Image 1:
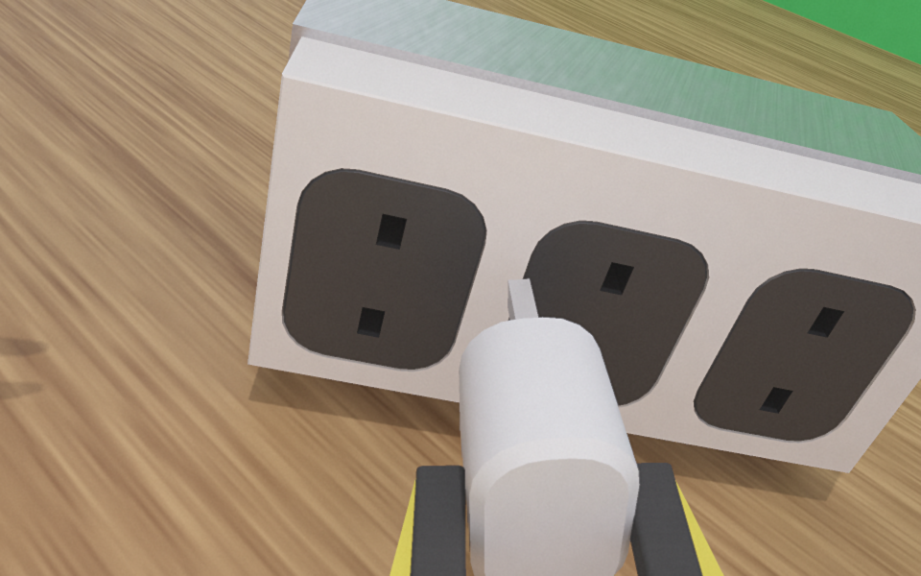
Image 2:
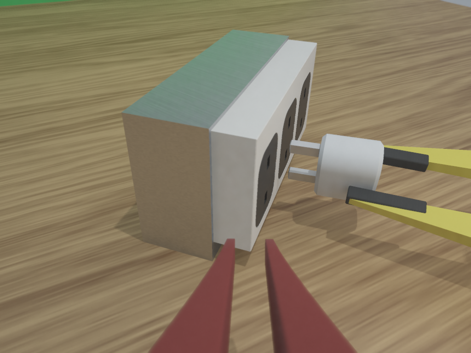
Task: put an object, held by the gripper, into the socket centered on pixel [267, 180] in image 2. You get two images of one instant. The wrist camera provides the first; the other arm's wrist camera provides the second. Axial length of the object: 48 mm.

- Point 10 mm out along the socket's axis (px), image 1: (376, 309)
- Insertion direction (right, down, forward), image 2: [-0.94, -0.21, 0.26]

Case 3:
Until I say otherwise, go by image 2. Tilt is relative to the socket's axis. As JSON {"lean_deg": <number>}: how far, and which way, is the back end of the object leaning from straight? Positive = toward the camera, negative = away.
{"lean_deg": -2}
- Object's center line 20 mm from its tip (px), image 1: (529, 407)

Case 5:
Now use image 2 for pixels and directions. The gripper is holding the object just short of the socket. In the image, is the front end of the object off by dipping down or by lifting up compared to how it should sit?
down
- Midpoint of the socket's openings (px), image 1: (380, 279)

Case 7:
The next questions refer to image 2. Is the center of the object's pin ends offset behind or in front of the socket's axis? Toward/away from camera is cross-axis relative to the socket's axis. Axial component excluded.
Behind

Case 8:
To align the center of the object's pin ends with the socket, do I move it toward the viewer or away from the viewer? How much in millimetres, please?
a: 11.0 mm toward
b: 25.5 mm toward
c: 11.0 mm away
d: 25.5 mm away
b
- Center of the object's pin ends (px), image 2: (289, 160)

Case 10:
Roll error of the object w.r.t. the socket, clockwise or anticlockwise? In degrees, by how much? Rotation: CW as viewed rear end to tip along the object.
Anticlockwise, 15°

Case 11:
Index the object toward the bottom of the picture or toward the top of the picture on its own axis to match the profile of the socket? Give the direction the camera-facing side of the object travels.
Up

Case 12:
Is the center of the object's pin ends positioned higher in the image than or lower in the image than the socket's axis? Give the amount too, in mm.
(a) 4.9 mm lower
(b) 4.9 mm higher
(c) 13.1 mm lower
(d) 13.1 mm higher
d

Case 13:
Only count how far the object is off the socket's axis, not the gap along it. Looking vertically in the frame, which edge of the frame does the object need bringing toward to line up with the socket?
The bottom edge
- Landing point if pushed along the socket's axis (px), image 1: (515, 321)
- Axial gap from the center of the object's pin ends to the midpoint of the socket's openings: 5.3 mm
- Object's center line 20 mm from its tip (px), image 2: (325, 165)
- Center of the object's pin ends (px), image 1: (516, 337)
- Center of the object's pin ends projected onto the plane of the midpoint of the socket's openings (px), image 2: (280, 158)
